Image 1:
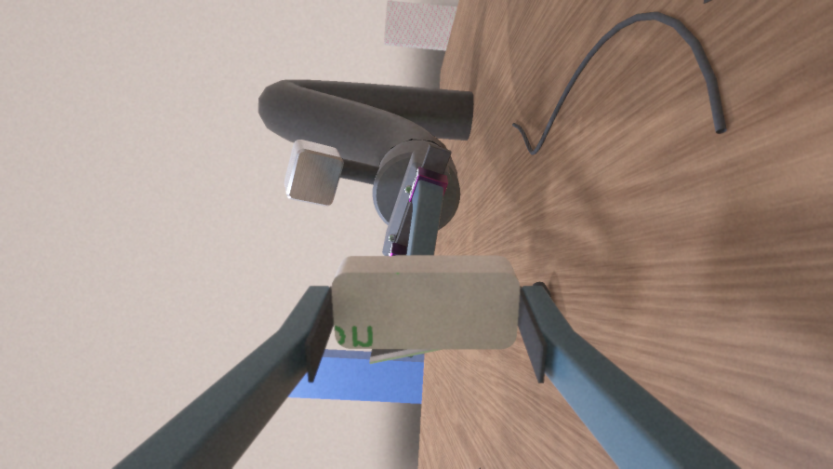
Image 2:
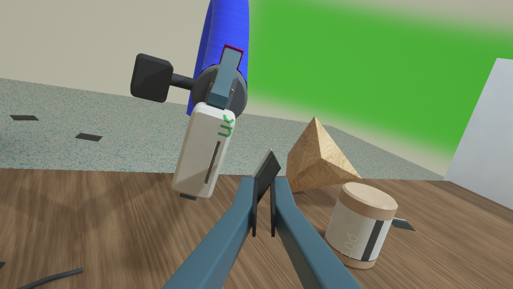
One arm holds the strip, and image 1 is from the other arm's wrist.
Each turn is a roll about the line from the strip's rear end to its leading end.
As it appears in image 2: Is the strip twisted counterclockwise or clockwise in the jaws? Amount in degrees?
31 deg clockwise
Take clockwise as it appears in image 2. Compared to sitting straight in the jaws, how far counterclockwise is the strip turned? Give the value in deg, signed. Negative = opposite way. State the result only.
-31
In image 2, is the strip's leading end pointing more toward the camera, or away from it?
Away
